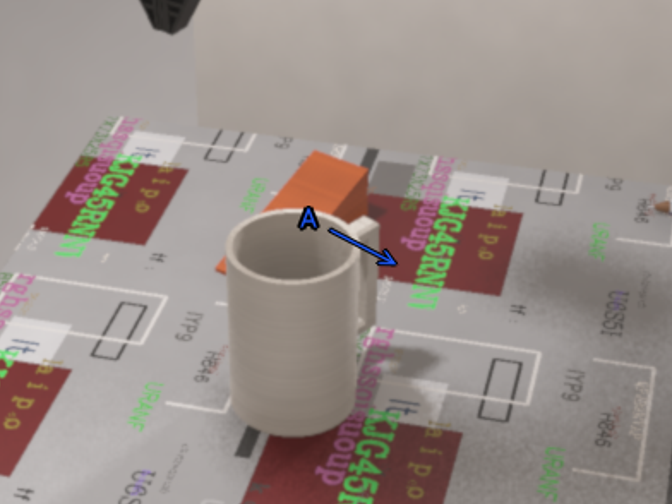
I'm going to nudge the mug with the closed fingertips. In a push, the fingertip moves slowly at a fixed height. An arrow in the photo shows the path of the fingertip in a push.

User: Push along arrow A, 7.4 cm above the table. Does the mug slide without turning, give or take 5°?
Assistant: No
